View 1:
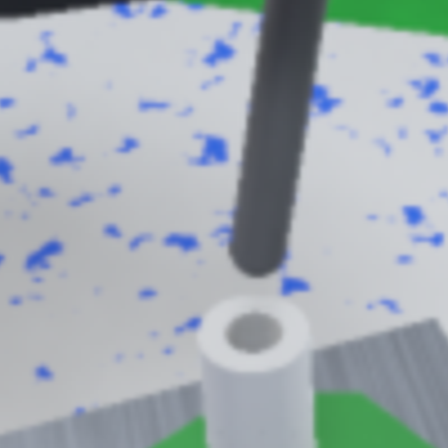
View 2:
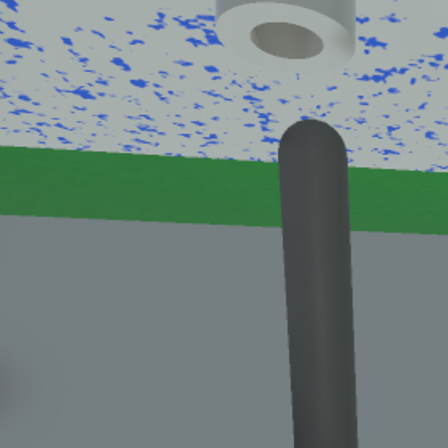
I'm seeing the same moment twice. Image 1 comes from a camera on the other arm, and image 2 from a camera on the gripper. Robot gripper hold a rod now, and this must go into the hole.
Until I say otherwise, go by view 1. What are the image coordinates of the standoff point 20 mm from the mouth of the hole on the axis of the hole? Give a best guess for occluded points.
[245, 212]

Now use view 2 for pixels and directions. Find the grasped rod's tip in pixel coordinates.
[311, 120]

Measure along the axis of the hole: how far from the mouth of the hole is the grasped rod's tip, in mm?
8.3 mm

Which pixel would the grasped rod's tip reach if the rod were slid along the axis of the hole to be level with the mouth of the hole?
[312, 42]

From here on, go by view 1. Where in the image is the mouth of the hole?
[253, 332]

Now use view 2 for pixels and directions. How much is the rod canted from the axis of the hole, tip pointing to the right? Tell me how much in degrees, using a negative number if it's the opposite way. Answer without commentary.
-3

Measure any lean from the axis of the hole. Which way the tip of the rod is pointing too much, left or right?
It points too much to the left.

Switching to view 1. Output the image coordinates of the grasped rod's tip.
[254, 270]

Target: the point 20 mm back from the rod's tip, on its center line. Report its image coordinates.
[273, 147]

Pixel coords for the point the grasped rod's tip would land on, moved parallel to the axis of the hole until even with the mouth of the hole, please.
[257, 318]

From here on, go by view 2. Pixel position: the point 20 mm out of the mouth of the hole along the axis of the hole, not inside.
[285, 227]

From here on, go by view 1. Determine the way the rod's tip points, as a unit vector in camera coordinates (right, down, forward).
[-0.11, 0.84, 0.54]

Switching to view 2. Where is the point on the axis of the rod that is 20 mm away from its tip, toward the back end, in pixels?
[320, 305]

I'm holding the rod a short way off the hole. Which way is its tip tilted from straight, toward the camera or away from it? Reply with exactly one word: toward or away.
toward

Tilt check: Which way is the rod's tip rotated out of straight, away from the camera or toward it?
The tip is rotated 9° toward the camera.

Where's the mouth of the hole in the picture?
[287, 41]
